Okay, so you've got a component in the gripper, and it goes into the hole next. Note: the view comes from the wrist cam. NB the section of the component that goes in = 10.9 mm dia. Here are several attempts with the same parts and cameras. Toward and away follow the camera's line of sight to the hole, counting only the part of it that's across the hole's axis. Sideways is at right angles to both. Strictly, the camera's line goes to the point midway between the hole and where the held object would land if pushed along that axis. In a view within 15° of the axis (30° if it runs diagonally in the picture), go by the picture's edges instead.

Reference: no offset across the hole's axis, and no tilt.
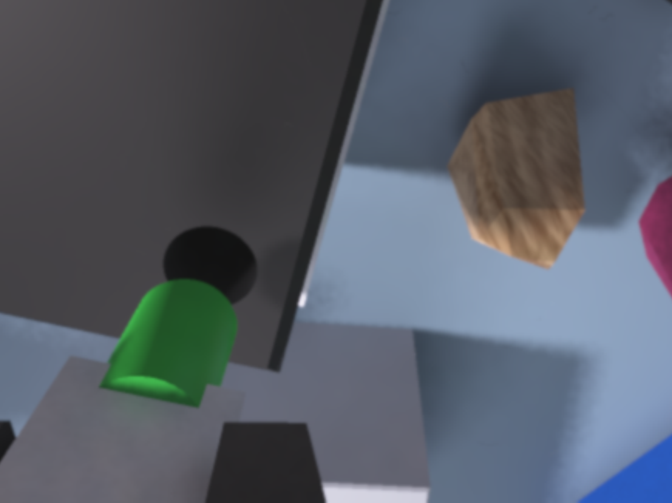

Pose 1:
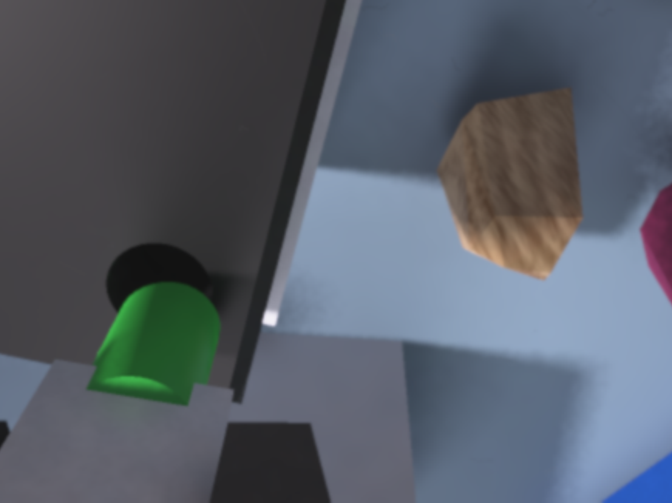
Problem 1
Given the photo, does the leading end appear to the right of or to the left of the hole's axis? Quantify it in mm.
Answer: right, 2.7 mm

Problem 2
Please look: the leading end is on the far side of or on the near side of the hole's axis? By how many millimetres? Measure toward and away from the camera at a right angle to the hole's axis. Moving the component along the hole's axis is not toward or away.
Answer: far side, 1.8 mm

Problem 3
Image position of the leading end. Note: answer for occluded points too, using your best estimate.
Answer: (170, 323)

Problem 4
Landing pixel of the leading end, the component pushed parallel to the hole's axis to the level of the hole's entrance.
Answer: (176, 311)

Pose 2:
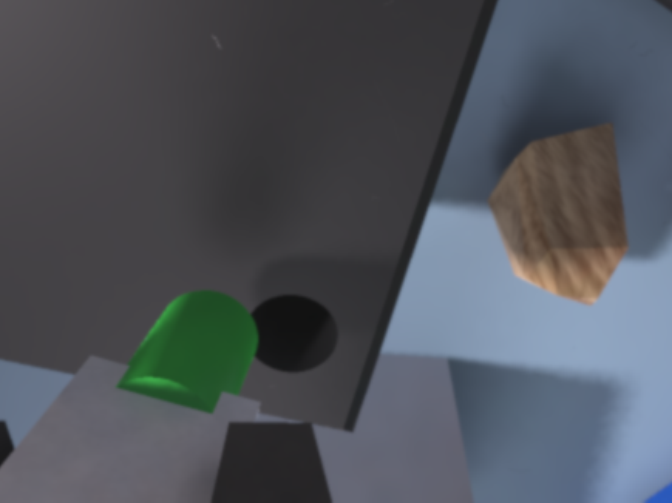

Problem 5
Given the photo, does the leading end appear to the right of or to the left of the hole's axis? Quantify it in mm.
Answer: left, 9.3 mm

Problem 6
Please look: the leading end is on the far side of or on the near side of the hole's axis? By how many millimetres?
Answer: near side, 4.7 mm

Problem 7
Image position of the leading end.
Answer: (210, 332)

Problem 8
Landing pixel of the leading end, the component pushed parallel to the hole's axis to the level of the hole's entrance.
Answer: (226, 287)

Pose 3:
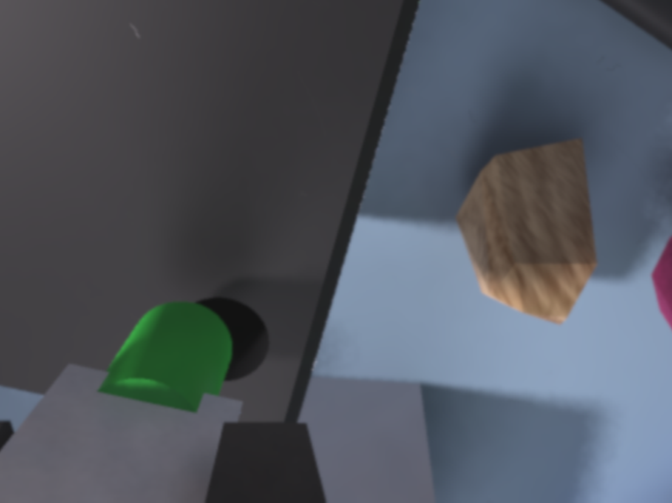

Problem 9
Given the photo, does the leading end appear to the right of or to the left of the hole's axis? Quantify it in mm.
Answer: left, 3.8 mm

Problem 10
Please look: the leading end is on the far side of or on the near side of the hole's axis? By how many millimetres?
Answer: near side, 2.5 mm

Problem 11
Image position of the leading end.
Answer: (183, 345)

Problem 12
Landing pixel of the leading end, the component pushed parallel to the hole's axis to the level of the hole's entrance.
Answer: (197, 313)

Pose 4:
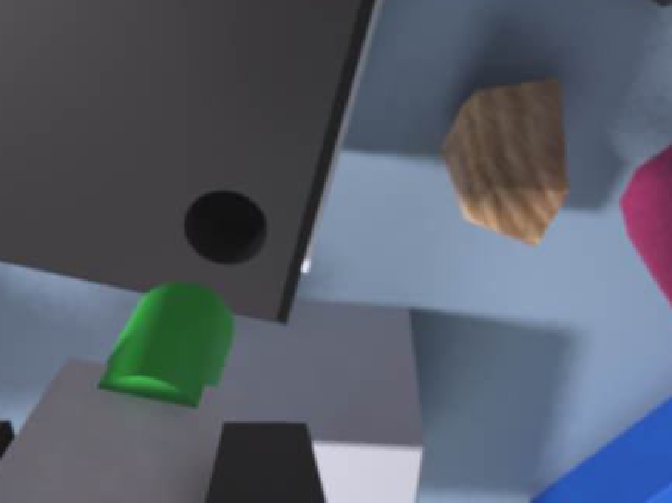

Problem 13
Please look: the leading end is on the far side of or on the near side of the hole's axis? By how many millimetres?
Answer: far side, 0.1 mm

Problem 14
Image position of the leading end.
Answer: (185, 323)

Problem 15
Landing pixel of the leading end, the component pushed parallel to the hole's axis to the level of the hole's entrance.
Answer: (225, 229)

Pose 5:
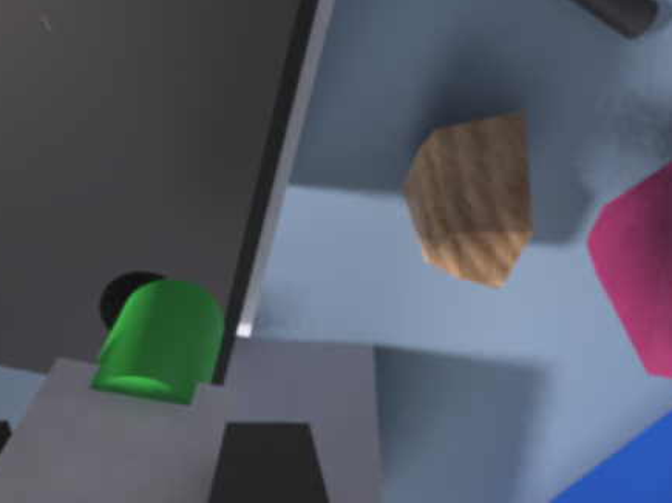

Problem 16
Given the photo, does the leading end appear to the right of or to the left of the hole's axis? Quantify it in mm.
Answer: right, 3.6 mm

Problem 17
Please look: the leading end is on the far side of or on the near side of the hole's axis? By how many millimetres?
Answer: near side, 9.6 mm

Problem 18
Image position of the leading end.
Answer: (174, 319)

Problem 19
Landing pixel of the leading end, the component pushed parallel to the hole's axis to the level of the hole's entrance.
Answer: (198, 262)
